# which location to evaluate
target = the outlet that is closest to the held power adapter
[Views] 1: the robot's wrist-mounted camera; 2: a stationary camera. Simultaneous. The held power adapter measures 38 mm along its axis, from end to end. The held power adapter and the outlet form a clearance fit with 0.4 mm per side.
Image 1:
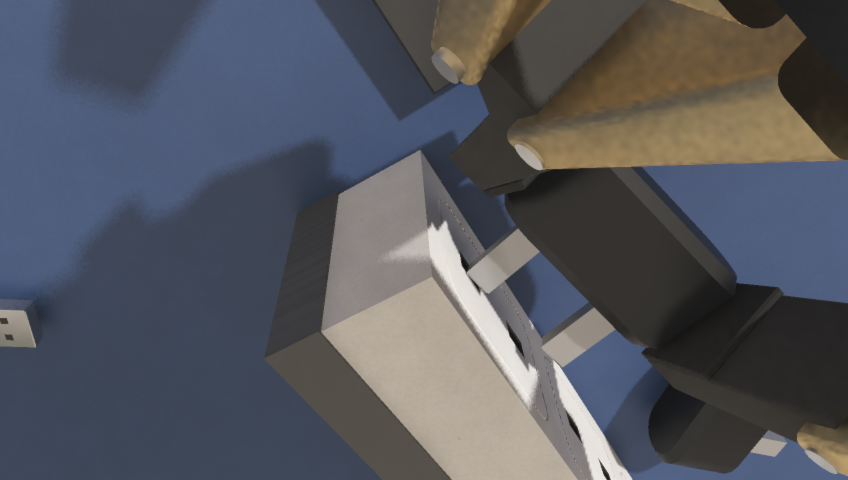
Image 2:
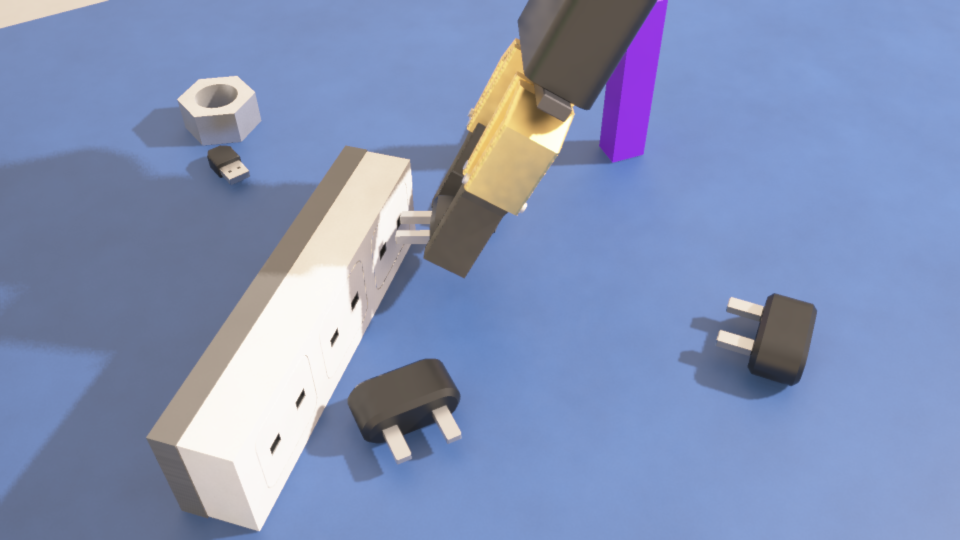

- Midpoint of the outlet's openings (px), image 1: [493, 306]
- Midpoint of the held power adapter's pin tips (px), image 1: [514, 317]
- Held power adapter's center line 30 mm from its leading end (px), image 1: [630, 225]
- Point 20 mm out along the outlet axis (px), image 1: [578, 266]
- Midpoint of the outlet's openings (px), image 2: [391, 235]
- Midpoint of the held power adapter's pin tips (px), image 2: [398, 227]
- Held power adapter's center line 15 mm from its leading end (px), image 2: [430, 226]
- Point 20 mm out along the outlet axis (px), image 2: [431, 244]
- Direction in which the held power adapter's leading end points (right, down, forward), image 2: [-1.00, 0.01, 0.01]
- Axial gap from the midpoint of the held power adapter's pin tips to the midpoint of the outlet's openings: 4.0 mm
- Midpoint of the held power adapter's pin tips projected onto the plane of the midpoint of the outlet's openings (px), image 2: [390, 225]
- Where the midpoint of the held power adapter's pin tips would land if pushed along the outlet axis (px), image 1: [497, 325]
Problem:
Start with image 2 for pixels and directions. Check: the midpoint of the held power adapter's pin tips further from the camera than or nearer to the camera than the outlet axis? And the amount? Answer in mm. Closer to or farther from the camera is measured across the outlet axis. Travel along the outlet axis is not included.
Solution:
Nearer, 4.4 mm
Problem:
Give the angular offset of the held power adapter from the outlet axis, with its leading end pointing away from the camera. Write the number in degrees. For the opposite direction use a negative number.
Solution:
-11
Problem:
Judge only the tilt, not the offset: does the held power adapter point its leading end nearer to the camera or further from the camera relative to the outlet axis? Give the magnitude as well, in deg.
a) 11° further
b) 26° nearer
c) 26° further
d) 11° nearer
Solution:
d
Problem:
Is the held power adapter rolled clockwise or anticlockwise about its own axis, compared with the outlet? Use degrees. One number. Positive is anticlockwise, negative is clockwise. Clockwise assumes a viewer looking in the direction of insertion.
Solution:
-18
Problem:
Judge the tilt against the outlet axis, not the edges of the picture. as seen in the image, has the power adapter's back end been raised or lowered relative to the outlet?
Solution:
it's been raised.
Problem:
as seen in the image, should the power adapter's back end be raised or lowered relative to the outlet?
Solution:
it should be lowered.
